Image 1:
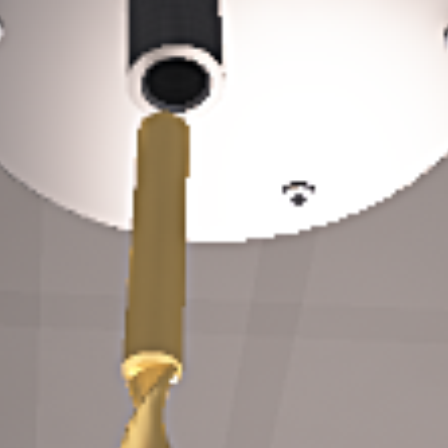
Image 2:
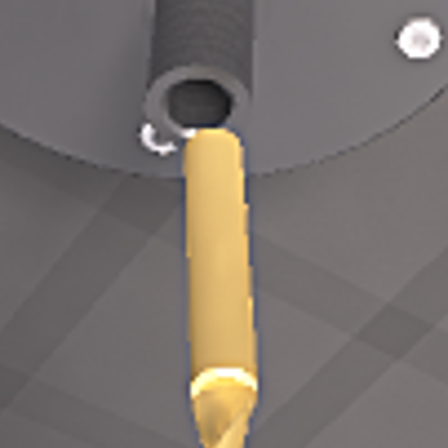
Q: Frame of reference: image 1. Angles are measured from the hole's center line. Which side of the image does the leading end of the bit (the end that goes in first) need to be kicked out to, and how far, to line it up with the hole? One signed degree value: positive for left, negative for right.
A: 2.8°

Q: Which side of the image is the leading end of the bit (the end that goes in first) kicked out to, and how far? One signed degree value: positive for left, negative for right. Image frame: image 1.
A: -2.8°

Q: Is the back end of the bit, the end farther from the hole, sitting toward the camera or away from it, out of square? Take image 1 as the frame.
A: Away from it

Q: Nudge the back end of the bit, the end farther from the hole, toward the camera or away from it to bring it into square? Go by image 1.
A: Toward the camera

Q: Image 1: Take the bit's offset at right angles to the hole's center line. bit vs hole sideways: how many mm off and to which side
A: 1.4 mm, left

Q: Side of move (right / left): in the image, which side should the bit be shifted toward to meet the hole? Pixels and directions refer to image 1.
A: Right

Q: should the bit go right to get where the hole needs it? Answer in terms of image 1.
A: yes
